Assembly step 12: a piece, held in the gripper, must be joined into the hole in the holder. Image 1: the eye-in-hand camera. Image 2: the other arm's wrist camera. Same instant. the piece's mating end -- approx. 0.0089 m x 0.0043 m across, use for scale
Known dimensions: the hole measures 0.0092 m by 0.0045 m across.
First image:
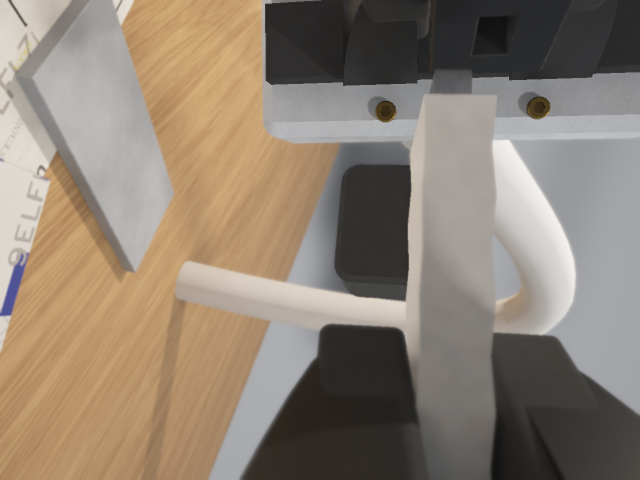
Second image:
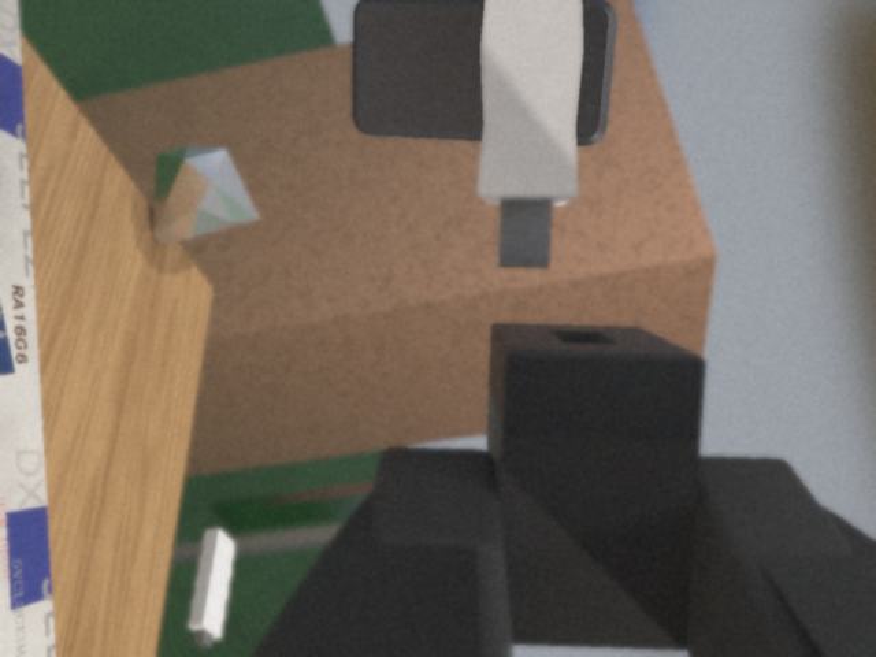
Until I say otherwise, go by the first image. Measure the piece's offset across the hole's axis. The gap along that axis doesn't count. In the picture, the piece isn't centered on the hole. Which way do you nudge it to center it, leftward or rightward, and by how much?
Rightward, 5.5 mm
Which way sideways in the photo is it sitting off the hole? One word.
left
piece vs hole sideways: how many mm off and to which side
5.5 mm, left
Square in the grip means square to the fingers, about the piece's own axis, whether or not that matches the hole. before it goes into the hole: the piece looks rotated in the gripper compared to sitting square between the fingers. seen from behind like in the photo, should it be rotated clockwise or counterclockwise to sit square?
clockwise
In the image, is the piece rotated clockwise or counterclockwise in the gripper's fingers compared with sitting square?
counterclockwise
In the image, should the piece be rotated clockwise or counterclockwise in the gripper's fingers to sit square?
clockwise
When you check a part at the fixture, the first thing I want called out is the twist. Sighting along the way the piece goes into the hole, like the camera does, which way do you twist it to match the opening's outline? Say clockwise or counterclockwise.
counterclockwise
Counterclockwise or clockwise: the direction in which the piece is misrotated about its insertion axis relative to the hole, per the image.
clockwise
